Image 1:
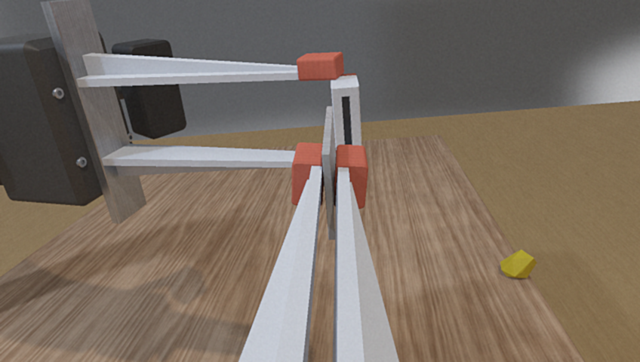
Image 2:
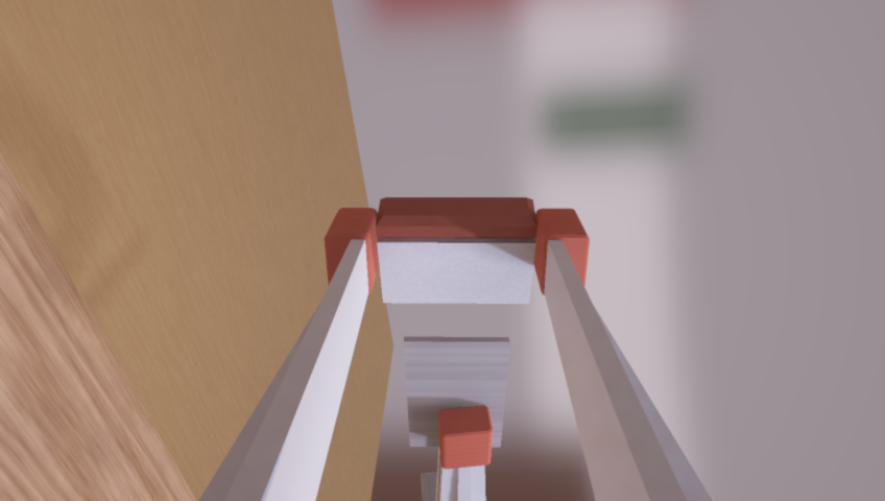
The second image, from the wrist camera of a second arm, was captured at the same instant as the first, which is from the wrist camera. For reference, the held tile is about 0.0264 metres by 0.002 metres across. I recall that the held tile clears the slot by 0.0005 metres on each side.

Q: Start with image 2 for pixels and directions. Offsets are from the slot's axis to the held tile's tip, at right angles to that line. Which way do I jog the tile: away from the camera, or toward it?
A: away

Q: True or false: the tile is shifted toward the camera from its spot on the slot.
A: True

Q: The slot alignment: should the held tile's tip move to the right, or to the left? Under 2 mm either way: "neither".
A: neither

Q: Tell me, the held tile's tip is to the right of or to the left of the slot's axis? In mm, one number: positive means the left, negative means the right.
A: -0.3

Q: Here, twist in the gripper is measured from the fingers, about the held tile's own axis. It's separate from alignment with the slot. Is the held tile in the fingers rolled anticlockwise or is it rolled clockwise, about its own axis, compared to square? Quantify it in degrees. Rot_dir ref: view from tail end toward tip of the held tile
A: 6.5° anticlockwise
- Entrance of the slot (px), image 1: (347, 131)
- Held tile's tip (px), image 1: (332, 141)
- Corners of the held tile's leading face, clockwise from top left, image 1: (326, 106), (332, 106), (337, 174), (331, 175)
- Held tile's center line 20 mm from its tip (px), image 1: (330, 163)
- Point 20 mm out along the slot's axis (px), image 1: (349, 150)
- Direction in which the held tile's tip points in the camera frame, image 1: [0.04, -0.43, 0.90]
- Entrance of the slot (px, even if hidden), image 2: (456, 289)
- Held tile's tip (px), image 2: (457, 339)
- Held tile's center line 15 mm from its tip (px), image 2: (456, 378)
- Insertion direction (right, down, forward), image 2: [-0.01, -0.77, -0.63]
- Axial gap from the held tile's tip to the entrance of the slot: 11.2 mm
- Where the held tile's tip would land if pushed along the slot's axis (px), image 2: (457, 307)
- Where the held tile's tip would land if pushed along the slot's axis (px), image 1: (332, 131)
